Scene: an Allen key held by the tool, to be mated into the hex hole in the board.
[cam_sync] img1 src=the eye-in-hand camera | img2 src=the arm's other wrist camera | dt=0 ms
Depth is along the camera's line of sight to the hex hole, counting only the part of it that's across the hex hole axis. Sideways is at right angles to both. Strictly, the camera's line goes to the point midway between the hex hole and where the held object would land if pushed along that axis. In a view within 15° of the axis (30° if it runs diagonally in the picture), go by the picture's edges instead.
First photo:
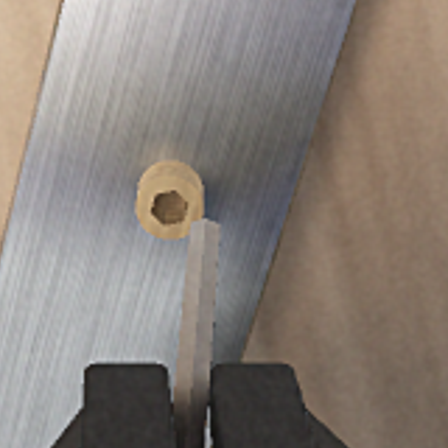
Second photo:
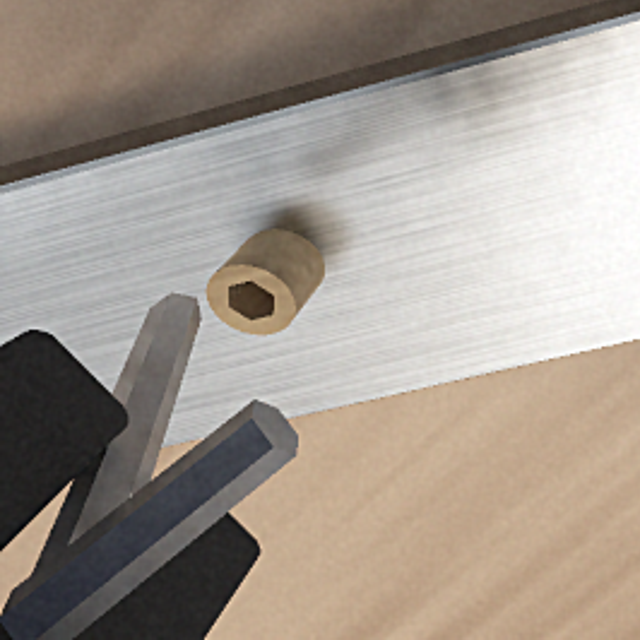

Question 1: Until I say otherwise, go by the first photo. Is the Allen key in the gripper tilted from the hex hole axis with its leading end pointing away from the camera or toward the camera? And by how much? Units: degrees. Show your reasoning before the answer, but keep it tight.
If it were straight, the Allen key would be seen about 23° from end-on
It's seen about 52° from end-on
Its back end leans 52 - 23 = 29° away from the camera, so its leading end points toward the camera
Answer: toward, 29°
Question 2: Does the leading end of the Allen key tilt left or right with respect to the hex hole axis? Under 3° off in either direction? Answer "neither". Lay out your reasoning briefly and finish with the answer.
Leading end at [205, 227]
20 mm back along its center line: [190, 400]
If it were straight, that would be at [208, 317]
The difference has a component of 16.3 px left
At about 11.3 px/mm, that's 16.3 / 11.3 = 1.4 mm
Its back end leans asin(1.4 / 20) = 4° that way, so its leading end points right
Answer: right
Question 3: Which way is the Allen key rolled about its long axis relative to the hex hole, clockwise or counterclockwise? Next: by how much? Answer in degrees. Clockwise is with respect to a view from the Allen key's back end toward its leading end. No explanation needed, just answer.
counterclockwise, 14°
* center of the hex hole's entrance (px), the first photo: [169, 208]
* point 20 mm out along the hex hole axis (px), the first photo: [165, 288]
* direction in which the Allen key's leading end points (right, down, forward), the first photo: [0.13, -0.68, 0.72]
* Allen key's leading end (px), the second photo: [176, 312]
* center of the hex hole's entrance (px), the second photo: [251, 300]
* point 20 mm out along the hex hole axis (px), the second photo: [77, 501]
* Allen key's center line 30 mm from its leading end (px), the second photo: [75, 579]
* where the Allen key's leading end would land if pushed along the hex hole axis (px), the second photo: [217, 269]
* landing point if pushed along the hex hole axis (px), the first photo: [204, 208]
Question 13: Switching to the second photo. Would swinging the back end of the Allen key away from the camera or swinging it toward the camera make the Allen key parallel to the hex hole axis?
away
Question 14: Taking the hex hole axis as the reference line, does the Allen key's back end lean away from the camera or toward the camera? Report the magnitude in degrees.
toward, 27°
